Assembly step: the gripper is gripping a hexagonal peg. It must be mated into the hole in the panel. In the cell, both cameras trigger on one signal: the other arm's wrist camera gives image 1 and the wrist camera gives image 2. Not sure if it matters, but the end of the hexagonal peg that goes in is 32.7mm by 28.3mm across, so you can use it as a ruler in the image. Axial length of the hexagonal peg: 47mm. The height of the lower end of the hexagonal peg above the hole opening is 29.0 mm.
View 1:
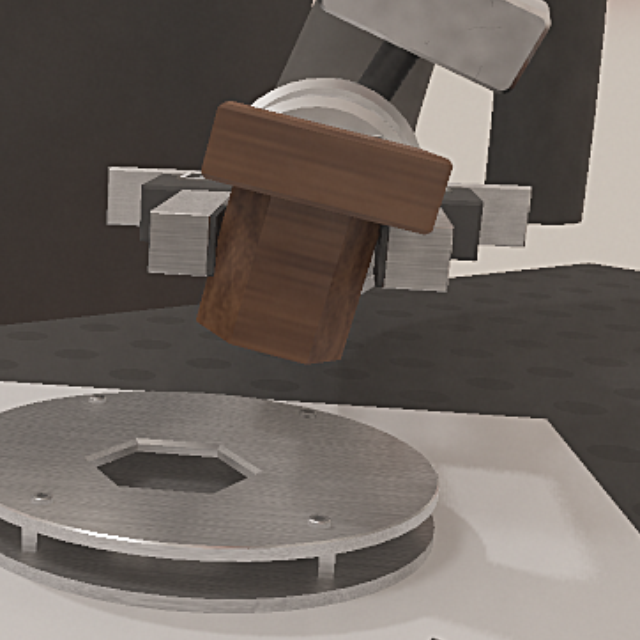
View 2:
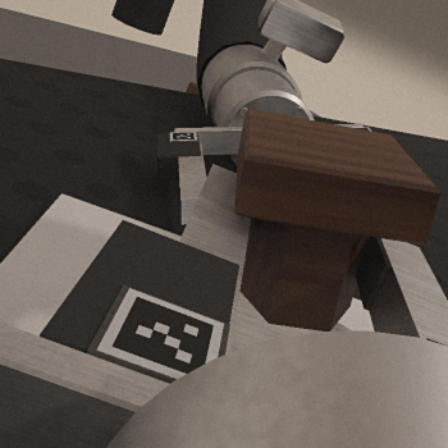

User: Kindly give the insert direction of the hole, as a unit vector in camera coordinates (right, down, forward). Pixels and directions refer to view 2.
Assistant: [-0.39, 0.89, 0.23]

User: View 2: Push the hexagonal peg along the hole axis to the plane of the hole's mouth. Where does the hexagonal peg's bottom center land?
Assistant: [256, 378]

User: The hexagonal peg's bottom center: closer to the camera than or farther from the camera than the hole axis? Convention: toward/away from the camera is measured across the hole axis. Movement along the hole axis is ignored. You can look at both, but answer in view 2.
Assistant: closer

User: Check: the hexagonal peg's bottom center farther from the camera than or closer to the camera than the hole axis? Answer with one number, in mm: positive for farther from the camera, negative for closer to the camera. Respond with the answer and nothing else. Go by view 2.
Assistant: -10.2

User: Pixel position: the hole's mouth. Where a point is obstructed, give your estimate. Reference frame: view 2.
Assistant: [314, 389]

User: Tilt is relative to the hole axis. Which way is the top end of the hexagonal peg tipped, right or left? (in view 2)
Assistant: It's tipped left.

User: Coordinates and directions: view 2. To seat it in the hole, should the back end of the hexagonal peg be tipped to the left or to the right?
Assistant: right

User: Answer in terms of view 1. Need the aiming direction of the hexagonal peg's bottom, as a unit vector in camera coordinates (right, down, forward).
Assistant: [-0.23, 0.93, 0.27]

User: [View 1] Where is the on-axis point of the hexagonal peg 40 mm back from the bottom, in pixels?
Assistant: [320, 160]

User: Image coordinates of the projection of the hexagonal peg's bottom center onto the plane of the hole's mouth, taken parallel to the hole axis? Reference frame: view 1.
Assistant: [258, 465]

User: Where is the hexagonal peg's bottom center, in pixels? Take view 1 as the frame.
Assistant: [267, 340]

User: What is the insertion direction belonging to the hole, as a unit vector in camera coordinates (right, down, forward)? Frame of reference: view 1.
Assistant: [-0.03, 0.97, 0.25]

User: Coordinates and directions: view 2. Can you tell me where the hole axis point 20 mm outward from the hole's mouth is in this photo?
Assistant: [341, 336]

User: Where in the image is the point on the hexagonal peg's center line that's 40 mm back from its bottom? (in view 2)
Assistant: [325, 167]

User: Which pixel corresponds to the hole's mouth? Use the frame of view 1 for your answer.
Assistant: [172, 464]

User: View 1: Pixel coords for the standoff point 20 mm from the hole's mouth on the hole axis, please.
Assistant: [176, 377]

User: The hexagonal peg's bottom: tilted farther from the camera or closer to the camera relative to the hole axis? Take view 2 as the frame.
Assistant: farther

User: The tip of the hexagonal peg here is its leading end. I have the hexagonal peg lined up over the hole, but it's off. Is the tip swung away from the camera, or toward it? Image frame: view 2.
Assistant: Away from the camera.

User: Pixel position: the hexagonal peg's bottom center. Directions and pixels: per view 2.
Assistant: [295, 298]

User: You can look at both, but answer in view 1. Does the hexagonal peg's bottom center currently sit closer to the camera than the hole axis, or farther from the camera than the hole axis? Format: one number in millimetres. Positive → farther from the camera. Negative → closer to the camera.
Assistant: 3.1

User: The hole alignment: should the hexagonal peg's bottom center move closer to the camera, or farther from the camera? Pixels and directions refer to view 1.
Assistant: closer

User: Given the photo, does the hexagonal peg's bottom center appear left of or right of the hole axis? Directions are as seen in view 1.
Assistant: right

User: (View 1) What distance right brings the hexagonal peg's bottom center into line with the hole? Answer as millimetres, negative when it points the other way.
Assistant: -19.4
